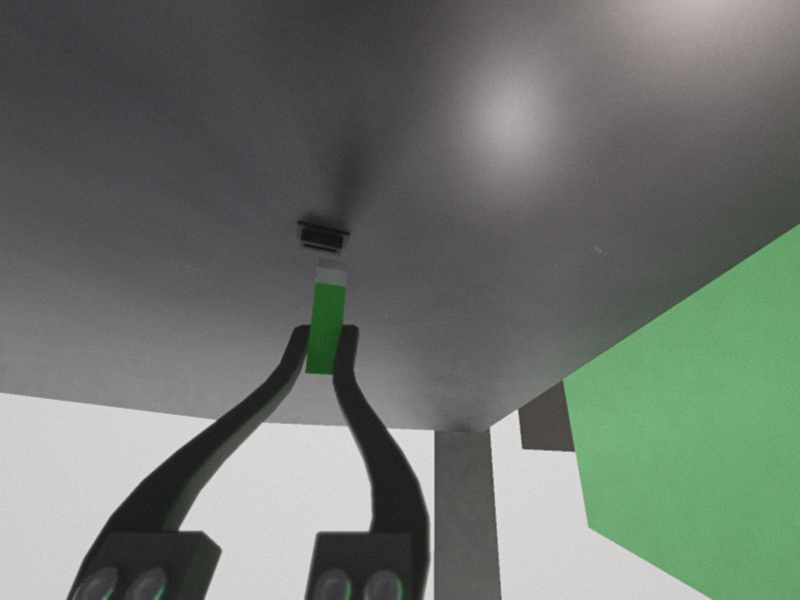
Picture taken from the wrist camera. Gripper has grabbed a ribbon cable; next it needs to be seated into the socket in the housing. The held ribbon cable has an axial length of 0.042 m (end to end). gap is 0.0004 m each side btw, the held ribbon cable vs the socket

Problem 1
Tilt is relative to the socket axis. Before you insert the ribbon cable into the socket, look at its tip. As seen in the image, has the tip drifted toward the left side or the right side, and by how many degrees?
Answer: The left side, 3 degrees

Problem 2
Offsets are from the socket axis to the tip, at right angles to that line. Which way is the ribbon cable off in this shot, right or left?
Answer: It's off to the right.

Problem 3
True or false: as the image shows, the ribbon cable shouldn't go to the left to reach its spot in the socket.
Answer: False

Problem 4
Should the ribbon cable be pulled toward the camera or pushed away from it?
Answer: pulled

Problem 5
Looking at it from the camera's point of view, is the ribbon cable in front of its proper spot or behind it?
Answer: behind

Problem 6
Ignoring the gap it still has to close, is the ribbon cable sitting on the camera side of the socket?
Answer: No

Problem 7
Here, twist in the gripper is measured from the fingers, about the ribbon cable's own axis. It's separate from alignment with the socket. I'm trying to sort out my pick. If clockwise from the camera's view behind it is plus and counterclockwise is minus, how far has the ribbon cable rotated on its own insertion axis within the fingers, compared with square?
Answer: 19°

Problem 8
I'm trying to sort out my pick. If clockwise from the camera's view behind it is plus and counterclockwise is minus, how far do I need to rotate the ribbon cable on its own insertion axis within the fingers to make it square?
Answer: -19°
